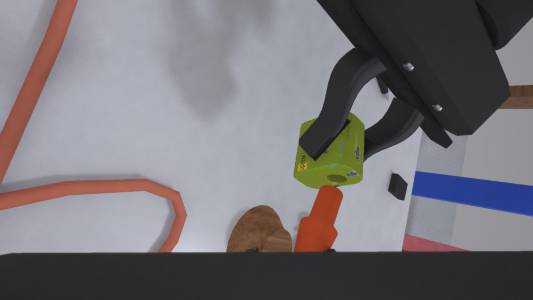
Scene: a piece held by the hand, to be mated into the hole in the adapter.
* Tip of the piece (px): [331, 192]
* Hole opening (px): [336, 179]
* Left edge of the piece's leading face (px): [320, 189]
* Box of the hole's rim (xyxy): [326, 174, 346, 183]
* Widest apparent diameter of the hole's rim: 20 px
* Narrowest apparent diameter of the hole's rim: 8 px
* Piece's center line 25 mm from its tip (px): [311, 247]
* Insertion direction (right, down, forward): [0.18, -0.87, 0.46]
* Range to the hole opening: 16.5 cm
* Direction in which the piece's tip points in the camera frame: [0.41, -0.71, 0.58]
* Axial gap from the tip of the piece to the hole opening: 0.0204 m
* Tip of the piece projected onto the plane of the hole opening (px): [335, 148]

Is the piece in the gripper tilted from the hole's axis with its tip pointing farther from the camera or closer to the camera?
Farther

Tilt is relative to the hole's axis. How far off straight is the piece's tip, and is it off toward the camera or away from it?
13°, away from the camera

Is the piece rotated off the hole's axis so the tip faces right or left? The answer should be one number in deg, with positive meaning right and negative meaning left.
12

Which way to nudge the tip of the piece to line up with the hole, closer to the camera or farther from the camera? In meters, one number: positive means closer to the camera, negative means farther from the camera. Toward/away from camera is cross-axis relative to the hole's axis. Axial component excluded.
-0.0320

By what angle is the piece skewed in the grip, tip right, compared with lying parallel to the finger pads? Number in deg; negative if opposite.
23
